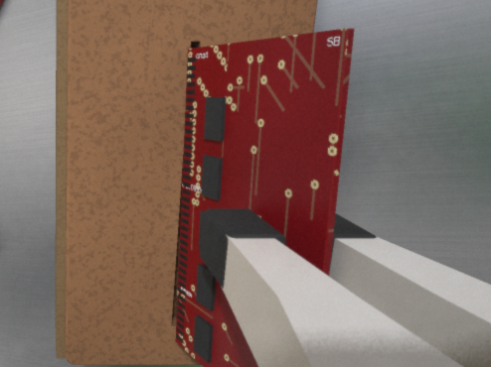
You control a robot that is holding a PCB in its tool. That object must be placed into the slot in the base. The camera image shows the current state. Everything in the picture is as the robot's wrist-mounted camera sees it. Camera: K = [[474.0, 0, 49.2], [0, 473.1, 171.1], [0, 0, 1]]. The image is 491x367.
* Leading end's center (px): (183, 203)
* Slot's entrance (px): (184, 194)
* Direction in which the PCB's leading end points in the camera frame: [-0.31, -0.17, 0.94]
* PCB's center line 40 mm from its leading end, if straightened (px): (241, 267)
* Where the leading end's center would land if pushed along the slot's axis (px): (179, 199)
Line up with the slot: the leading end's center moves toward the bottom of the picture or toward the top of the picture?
Up
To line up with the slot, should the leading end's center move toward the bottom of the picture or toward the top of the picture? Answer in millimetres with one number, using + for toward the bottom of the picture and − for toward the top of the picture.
-1.5
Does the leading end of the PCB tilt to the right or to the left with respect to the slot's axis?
Left
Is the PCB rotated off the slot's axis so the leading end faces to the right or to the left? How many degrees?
Left, 18°
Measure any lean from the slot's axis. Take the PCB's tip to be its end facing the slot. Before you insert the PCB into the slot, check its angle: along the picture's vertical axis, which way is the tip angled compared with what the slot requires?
Down
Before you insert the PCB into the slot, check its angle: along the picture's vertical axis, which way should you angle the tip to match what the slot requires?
Up
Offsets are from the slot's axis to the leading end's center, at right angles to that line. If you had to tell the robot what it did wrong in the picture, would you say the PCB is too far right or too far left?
I'd say it's too far left.
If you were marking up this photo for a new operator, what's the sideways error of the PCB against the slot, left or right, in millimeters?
Left, 1.3 mm
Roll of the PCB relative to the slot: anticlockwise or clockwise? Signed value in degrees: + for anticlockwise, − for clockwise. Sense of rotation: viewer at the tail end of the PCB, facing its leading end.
0
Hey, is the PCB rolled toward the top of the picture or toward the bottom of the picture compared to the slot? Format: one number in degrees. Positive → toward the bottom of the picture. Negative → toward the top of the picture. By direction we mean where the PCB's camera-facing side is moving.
0
